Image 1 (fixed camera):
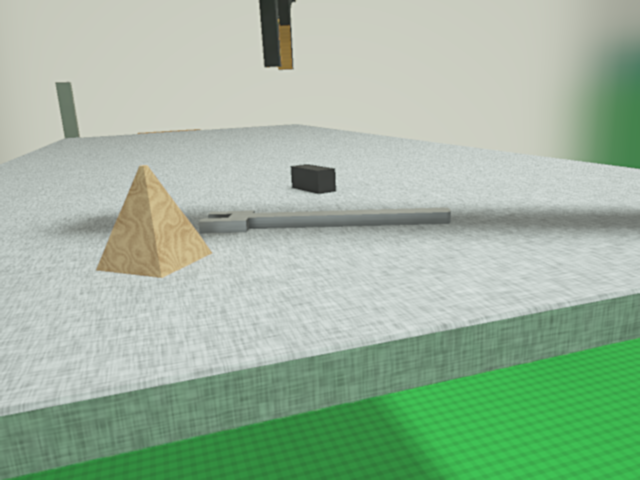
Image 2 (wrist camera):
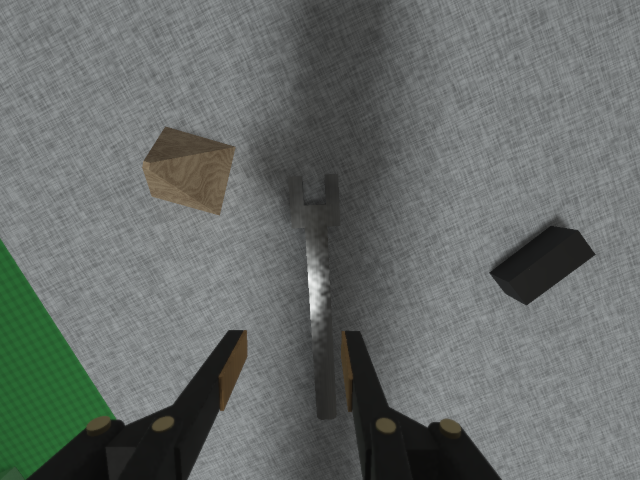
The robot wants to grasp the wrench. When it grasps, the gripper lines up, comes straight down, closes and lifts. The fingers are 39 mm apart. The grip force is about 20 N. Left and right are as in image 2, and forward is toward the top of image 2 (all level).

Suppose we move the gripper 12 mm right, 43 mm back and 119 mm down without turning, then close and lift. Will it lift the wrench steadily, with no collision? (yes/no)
yes

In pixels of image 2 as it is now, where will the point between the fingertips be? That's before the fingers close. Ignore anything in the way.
(321, 320)

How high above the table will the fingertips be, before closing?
7 mm

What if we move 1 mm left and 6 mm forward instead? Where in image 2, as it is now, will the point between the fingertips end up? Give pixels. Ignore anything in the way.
(291, 330)

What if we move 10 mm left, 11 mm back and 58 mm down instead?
(285, 314)

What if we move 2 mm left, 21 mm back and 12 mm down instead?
(293, 372)

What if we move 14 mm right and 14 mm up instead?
(329, 362)

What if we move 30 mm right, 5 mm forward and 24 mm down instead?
(359, 308)

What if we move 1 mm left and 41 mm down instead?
(298, 306)

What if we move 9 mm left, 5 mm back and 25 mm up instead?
(263, 393)
